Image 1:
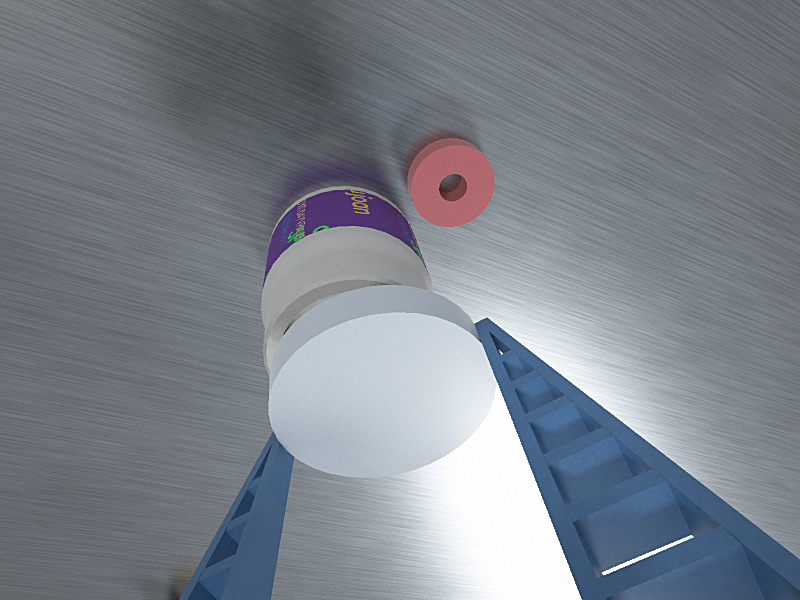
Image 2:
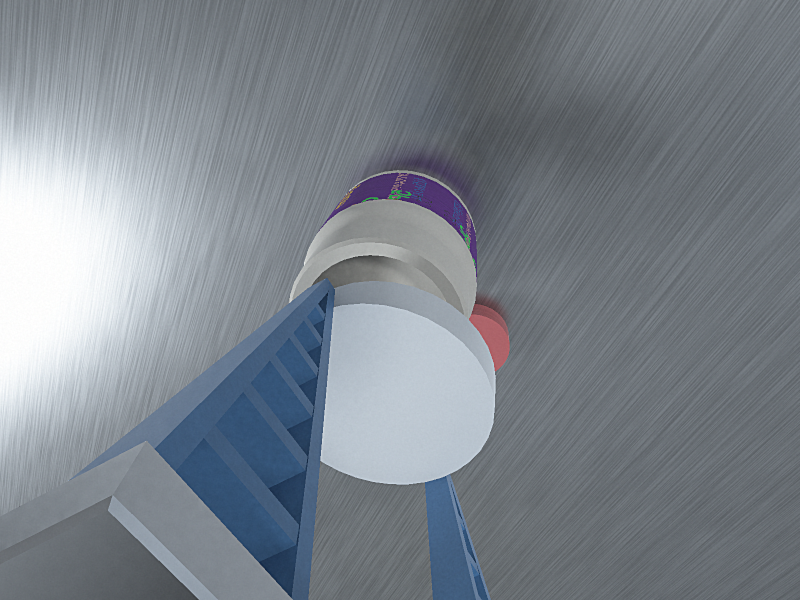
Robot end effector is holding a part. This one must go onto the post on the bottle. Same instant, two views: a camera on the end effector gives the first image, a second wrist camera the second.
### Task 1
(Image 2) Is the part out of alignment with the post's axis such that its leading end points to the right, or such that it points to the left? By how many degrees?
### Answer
Right, 3°
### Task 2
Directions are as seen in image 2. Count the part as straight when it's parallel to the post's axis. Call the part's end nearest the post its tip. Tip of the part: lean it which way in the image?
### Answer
Left
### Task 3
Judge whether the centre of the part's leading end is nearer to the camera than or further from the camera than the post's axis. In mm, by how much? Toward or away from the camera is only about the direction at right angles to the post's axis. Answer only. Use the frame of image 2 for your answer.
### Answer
Further, 4.5 mm
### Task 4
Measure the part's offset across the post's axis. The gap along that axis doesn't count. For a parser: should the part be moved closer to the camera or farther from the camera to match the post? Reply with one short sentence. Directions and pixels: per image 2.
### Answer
It should be moved closer to the camera.
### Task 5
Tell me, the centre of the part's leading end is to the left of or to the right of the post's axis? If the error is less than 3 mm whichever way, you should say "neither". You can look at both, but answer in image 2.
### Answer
Right
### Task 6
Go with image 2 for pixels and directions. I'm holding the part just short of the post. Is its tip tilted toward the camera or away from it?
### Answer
Toward the camera.
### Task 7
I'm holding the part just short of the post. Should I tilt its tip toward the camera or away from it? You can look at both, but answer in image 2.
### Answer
Away from the camera.
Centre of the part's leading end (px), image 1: x=379, y=373
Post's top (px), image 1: x=354, y=354
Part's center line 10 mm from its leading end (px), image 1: x=385, y=400
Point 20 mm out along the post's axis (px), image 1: x=359, y=399
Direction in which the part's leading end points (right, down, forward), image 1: [-0.17, -0.57, 0.80]
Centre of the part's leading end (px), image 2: x=387, y=375
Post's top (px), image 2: x=376, y=324
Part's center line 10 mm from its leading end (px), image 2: x=379, y=399
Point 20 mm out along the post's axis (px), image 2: x=364, y=362
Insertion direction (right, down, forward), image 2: [0.12, -0.47, 0.88]
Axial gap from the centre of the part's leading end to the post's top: 16.6 mm
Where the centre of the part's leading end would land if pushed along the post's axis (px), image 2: x=395, y=342
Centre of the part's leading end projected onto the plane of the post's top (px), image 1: x=373, y=337
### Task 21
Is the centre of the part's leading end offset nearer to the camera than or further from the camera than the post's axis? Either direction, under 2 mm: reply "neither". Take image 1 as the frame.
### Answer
Nearer
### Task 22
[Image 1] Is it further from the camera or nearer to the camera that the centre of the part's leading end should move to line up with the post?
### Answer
Further
